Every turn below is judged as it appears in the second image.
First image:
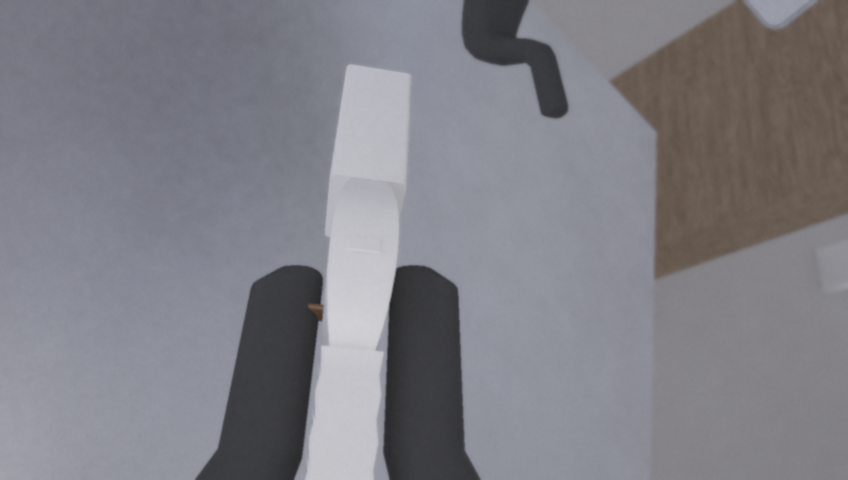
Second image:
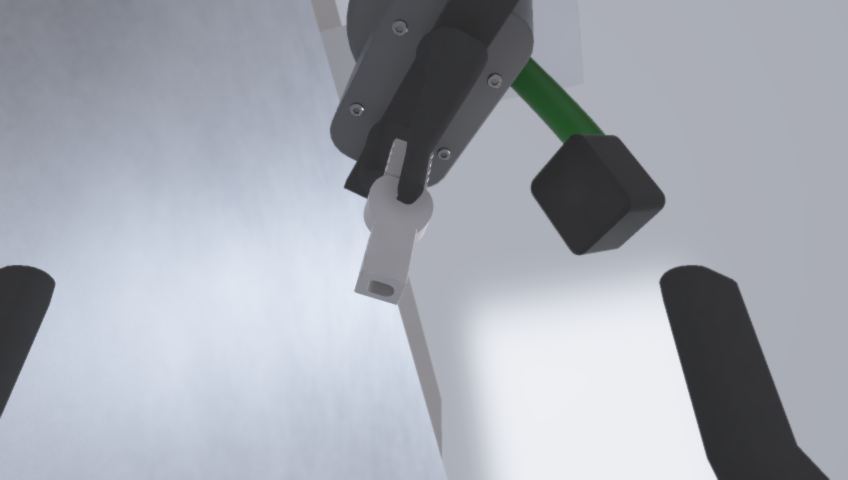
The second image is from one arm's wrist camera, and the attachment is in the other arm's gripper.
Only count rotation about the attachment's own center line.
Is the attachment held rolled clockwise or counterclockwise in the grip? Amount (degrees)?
counterclockwise, 10.4 degrees
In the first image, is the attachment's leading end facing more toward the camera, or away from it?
away
